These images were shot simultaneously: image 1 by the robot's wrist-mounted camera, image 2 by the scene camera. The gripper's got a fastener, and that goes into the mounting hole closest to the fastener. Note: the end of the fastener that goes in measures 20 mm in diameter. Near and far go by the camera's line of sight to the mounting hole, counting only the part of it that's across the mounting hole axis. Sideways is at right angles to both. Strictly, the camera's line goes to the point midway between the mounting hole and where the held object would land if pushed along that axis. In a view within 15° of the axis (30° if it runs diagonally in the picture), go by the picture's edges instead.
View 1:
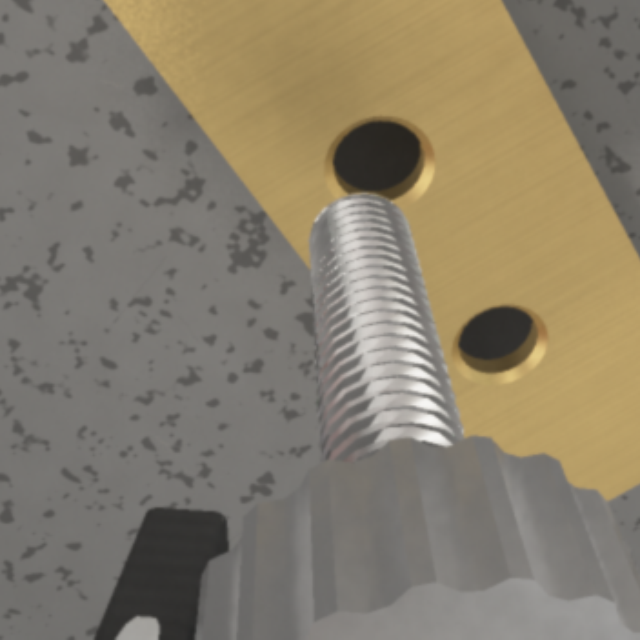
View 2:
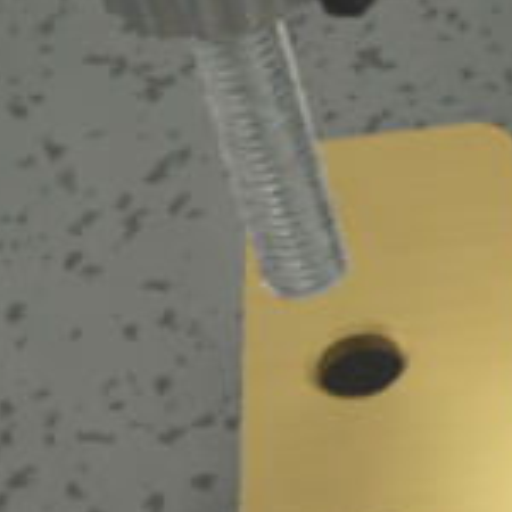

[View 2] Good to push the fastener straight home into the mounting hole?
Not yet. Swing the fastener's tail end 3° closer to the camera, pivoting on its leading end. Move the fastener 5.6 mm right and 4.6 mm closer to the camera. Then guide it straight in.

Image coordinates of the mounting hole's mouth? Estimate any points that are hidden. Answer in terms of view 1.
(380, 166)

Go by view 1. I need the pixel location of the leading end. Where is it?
(359, 236)

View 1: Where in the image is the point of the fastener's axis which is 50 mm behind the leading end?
(386, 405)

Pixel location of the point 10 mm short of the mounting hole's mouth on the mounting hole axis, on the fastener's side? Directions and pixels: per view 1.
(386, 188)

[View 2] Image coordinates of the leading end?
(305, 273)

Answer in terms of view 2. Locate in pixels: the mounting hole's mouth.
(357, 359)

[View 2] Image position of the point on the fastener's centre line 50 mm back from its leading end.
(256, 102)

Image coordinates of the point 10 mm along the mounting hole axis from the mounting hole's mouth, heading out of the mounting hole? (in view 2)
(349, 331)

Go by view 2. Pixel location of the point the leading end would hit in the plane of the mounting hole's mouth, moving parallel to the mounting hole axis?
(330, 353)

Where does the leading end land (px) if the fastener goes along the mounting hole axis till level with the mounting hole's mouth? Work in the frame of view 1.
(347, 169)

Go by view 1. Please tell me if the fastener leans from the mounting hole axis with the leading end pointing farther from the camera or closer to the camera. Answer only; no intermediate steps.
farther

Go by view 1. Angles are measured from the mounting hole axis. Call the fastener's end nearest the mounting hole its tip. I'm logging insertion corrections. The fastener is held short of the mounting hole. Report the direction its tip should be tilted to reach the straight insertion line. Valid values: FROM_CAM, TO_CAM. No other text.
TO_CAM

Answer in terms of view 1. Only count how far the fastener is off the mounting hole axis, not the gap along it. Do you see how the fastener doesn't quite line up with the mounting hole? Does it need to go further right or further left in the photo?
It needs to go further right.
